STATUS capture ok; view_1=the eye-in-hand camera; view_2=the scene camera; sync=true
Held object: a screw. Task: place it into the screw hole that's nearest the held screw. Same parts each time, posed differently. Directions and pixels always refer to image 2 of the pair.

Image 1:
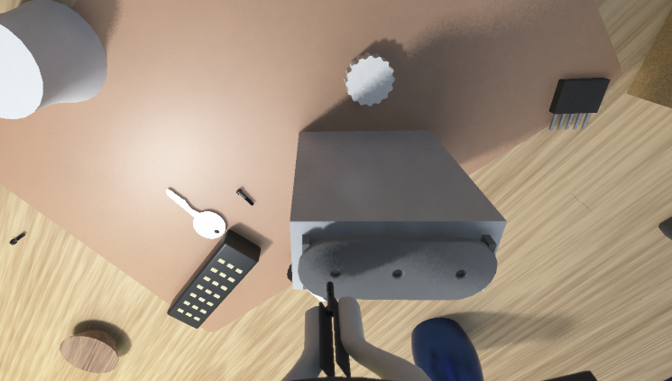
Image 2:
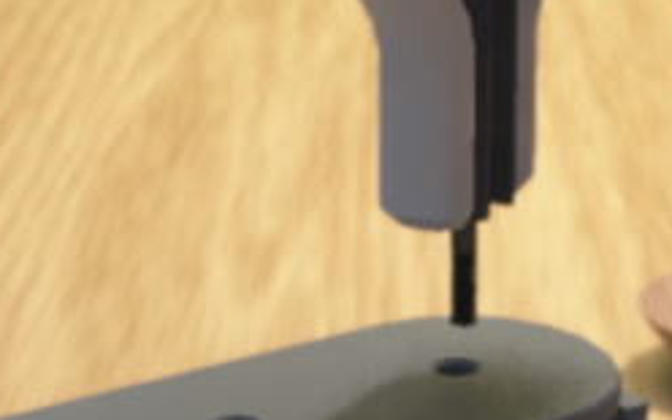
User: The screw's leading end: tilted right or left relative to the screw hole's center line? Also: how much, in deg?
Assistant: 0°

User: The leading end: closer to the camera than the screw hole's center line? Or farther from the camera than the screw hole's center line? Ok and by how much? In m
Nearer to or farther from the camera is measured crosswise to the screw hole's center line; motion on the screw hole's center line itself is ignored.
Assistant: Farther, 0.0036 m
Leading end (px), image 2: (463, 322)
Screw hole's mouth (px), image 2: (456, 366)
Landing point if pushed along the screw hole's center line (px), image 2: (463, 353)

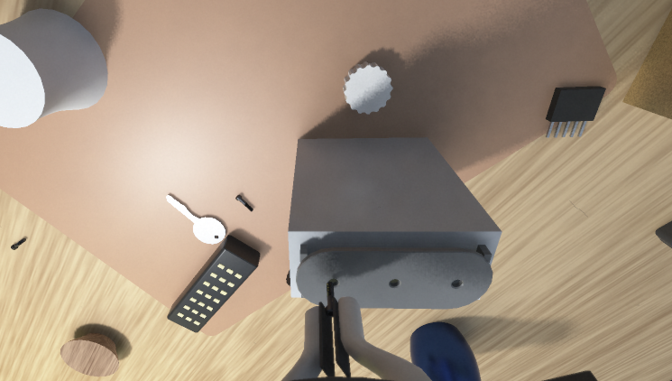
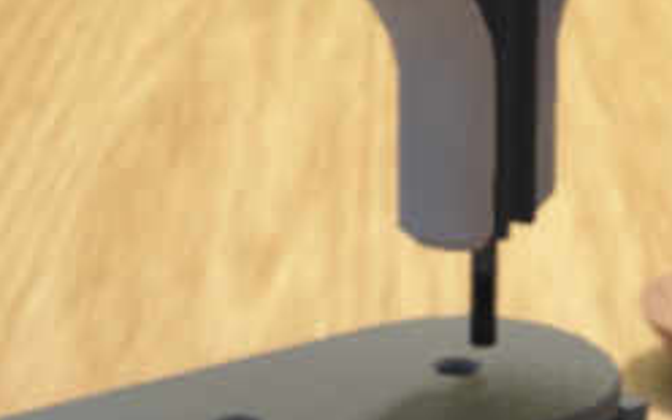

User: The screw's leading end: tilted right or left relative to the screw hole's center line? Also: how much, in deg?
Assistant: 0°

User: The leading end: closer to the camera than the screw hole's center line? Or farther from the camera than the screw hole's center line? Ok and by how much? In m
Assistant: Closer, 0.0007 m
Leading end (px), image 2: (483, 343)
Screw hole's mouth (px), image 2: (456, 366)
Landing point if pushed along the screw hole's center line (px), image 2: (483, 369)

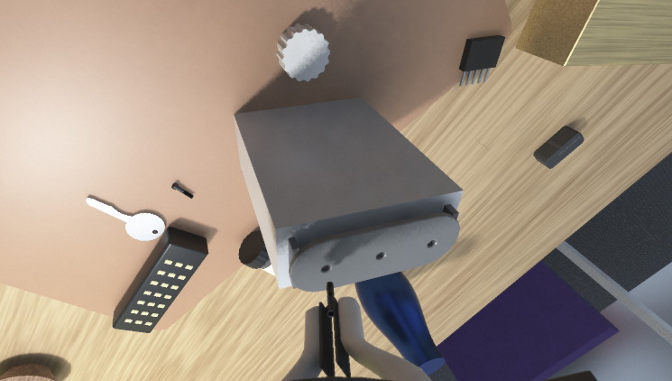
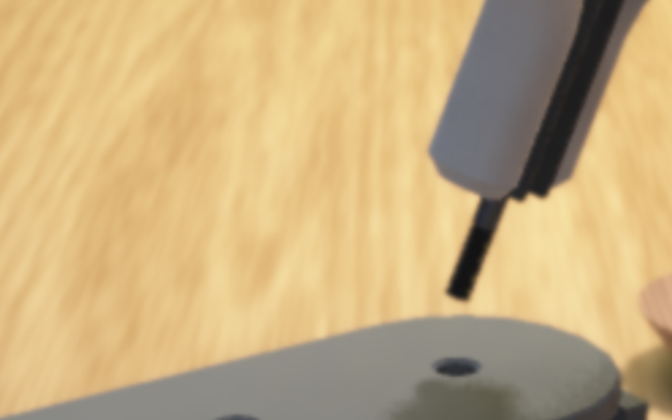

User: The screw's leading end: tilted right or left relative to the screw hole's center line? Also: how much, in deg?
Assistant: Left, 20°

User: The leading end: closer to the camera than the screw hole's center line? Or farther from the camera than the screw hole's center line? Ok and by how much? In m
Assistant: Farther, 0.0016 m
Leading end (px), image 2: (456, 296)
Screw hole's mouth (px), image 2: (456, 366)
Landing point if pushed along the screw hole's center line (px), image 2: (456, 360)

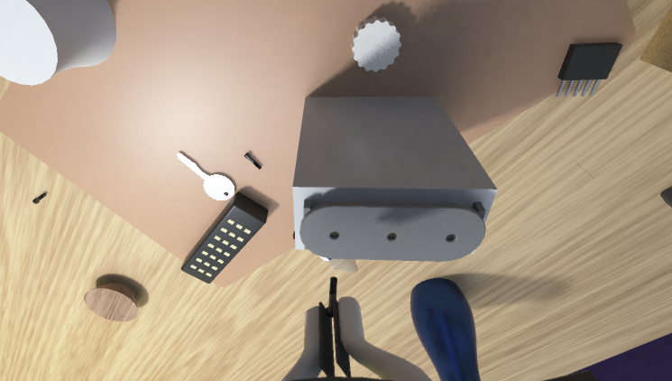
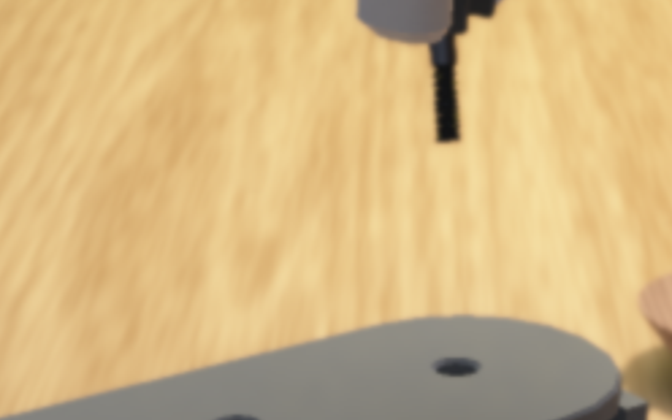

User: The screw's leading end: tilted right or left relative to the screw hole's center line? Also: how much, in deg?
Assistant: Right, 4°

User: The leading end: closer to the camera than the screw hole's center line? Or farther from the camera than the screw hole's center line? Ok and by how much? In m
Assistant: Farther, 0.0025 m
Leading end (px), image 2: (448, 141)
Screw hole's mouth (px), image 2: (456, 366)
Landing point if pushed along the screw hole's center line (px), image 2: (447, 357)

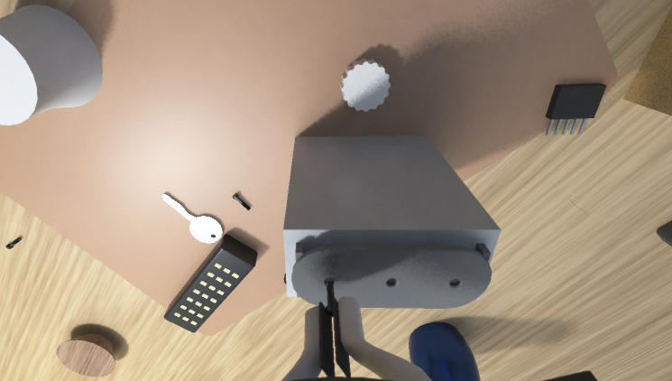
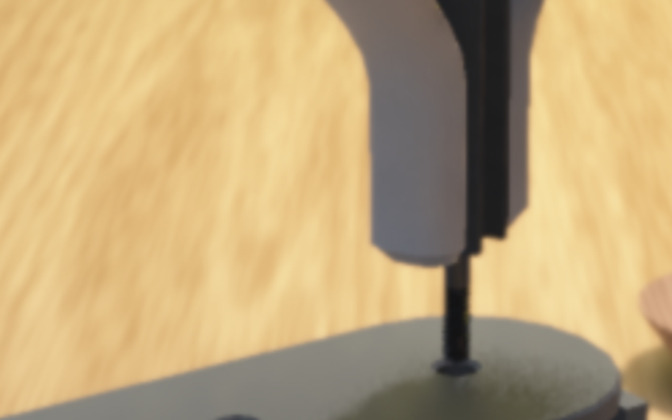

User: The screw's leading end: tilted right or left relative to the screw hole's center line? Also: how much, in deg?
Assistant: 0°

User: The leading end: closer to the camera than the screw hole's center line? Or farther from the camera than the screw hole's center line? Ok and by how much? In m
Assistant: 0.0000 m
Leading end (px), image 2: (456, 357)
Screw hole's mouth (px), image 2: (456, 366)
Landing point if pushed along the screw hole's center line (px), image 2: (456, 366)

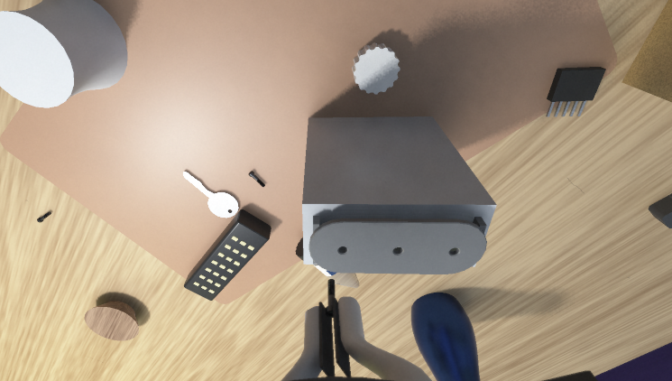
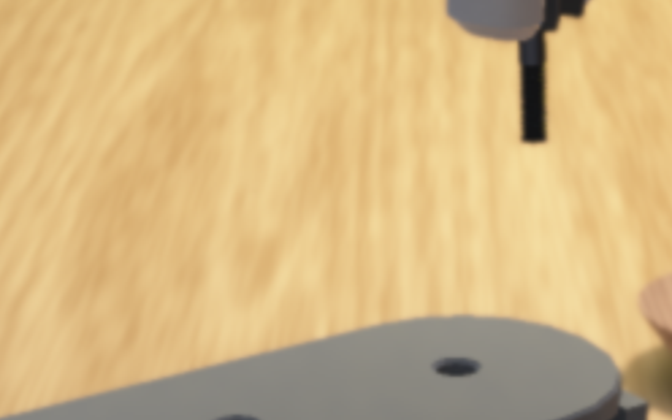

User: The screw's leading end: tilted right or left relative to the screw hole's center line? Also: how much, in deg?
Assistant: Right, 2°

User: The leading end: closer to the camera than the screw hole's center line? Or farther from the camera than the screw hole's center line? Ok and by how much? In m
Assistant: Farther, 0.0002 m
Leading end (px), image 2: (534, 141)
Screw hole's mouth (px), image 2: (456, 366)
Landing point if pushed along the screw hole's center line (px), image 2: (531, 366)
